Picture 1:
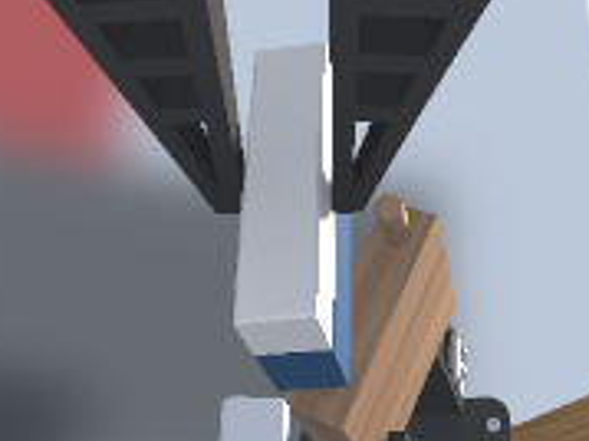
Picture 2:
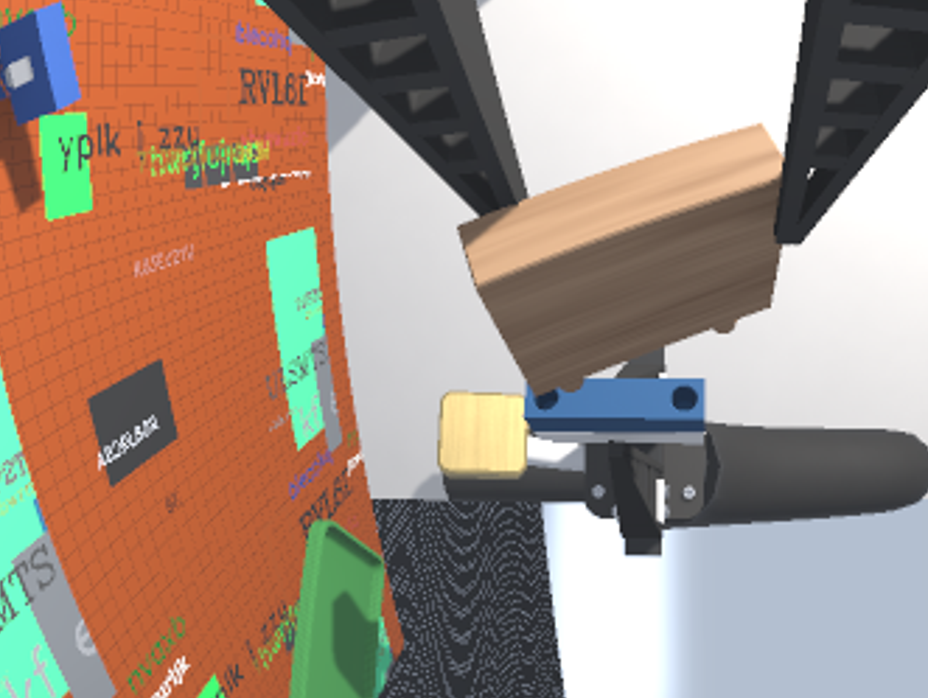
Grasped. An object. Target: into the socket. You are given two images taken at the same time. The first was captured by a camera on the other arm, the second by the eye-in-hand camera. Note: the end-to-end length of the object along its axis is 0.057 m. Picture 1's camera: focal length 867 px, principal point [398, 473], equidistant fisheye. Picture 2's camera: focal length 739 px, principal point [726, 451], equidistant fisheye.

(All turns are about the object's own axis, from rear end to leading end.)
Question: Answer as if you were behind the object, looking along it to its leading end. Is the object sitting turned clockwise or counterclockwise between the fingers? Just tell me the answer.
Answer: Counterclockwise

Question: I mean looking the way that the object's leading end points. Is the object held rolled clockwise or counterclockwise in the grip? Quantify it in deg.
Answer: 23 degrees counterclockwise

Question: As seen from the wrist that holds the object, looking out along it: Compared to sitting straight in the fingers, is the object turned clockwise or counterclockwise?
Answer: Counterclockwise

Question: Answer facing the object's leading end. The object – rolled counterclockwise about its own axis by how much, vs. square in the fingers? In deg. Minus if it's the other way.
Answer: -23
